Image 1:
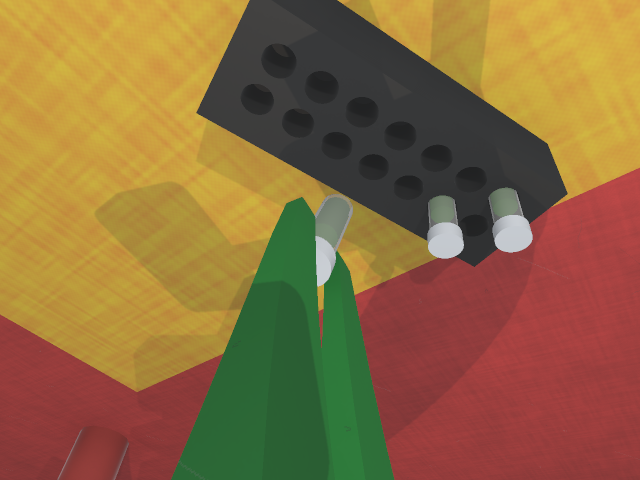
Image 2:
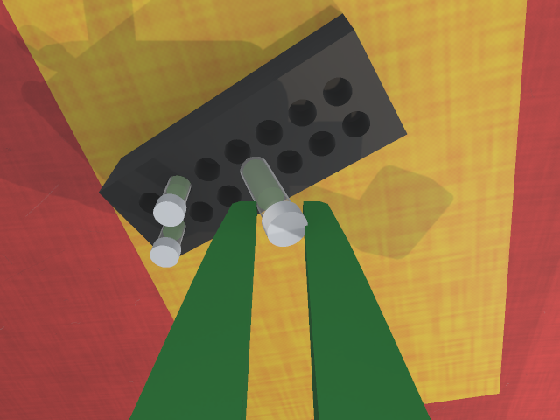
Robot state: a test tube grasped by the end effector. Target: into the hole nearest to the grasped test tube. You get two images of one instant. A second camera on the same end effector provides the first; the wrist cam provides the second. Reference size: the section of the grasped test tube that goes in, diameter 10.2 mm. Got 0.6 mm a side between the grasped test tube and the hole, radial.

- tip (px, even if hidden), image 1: (337, 207)
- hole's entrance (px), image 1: (336, 146)
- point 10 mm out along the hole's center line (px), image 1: (334, 161)
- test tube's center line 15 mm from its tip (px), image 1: (327, 227)
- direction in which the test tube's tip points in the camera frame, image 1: [0.23, -0.45, 0.86]
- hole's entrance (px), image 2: (269, 132)
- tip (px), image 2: (253, 168)
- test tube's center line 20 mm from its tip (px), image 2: (269, 196)
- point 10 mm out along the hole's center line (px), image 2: (268, 143)
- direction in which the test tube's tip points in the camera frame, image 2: [-0.30, -0.53, 0.79]
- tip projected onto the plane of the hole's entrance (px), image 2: (256, 134)
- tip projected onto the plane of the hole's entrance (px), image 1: (344, 156)
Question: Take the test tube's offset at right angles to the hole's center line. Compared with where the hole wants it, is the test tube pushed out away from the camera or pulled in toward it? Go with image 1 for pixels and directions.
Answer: Pushed out
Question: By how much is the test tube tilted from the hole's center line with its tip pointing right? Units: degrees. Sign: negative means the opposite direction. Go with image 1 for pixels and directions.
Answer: 9
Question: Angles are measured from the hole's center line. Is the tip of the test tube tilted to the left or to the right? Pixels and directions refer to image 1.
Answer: The tip is tilted to the right.
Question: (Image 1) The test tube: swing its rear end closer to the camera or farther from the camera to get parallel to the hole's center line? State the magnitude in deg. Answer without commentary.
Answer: 15 deg farther
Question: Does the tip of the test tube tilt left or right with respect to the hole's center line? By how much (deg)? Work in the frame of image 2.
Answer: 17 deg left
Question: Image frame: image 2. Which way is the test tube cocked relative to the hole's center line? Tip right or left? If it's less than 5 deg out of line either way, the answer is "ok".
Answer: left
